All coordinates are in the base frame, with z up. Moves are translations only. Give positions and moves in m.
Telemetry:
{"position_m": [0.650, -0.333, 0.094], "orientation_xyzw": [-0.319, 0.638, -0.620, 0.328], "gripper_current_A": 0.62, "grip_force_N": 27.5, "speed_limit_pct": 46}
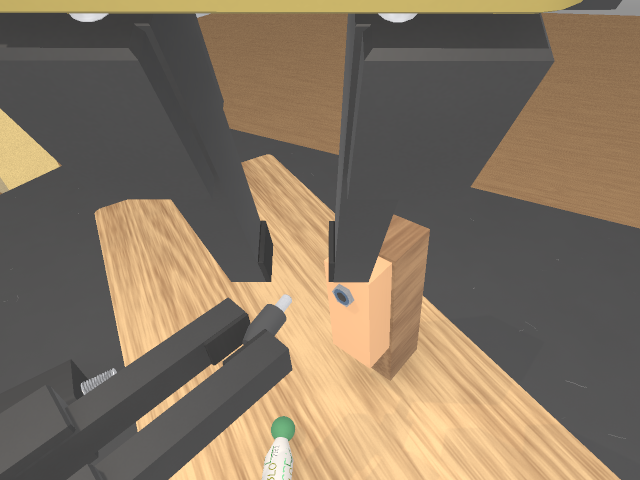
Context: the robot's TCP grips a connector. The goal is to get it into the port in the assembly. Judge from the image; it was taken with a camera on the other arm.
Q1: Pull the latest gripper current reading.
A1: 0.62 A
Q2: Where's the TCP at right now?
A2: [0.650, -0.333, 0.094]
